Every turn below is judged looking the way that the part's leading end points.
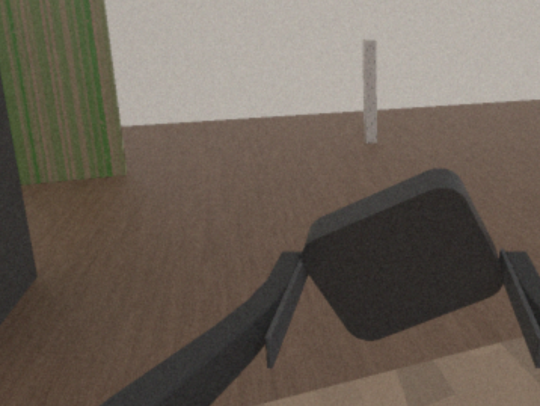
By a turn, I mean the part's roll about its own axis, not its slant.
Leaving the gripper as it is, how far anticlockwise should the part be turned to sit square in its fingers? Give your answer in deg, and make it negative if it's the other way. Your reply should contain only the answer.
-26
